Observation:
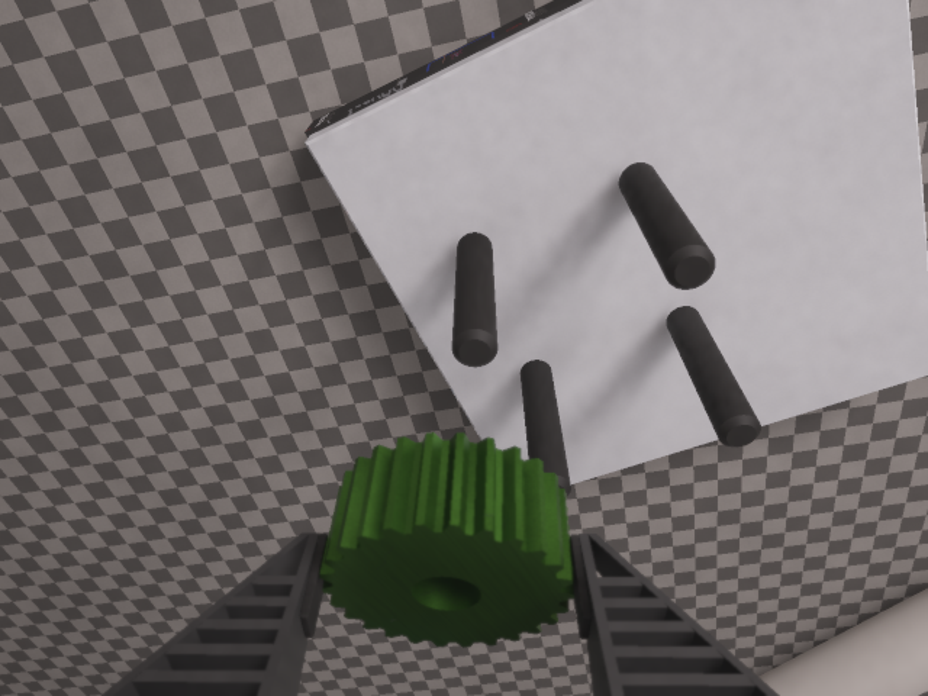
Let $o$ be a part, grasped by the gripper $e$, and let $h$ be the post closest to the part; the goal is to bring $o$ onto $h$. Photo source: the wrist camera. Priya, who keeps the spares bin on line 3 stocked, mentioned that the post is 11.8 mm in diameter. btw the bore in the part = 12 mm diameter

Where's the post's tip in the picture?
(474, 352)

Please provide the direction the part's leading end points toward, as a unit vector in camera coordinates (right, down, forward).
[0.05, -0.68, 0.73]

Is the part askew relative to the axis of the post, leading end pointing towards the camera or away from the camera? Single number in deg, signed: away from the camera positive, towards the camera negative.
-9

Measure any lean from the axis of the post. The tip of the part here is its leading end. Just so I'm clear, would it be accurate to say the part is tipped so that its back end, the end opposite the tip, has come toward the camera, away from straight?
No

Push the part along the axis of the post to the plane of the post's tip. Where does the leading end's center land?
(457, 358)

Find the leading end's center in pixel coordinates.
(452, 505)

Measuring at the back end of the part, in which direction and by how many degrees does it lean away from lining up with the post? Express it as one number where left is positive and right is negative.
+2°

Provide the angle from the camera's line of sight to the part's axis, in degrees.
56

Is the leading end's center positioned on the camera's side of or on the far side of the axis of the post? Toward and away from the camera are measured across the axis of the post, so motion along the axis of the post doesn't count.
far side

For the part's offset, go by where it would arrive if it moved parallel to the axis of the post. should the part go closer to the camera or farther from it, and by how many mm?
closer to the camera, 1.9 mm

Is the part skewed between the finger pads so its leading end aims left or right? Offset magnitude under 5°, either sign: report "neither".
neither

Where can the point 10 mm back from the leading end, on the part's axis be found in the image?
(449, 552)
